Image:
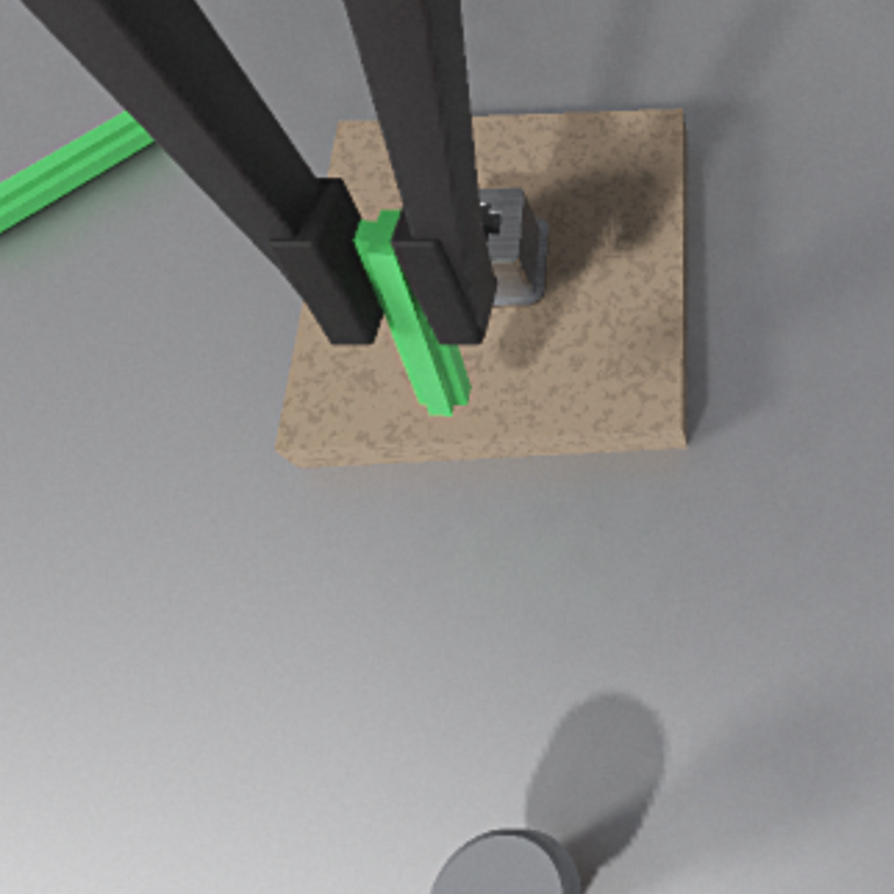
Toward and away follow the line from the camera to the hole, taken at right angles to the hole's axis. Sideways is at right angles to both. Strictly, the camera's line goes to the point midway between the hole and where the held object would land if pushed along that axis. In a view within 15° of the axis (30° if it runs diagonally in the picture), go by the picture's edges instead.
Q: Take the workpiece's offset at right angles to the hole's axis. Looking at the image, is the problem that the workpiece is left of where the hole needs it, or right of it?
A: It's left of it.
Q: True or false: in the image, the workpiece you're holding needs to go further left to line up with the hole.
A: False
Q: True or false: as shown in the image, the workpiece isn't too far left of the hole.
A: False
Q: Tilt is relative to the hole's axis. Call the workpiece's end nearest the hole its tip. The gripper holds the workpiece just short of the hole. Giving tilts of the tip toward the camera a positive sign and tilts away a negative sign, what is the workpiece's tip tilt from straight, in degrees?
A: +4°
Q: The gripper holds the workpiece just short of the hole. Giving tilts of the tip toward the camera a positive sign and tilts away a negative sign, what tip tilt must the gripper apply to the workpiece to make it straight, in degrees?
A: -4°
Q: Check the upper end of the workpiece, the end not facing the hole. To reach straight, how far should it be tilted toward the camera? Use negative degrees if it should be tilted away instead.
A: 4°
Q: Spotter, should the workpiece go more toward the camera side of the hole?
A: No
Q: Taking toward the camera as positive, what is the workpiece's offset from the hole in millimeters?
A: 35.7 mm
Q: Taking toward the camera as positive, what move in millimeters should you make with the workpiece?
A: -35.7 mm
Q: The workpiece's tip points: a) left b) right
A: a
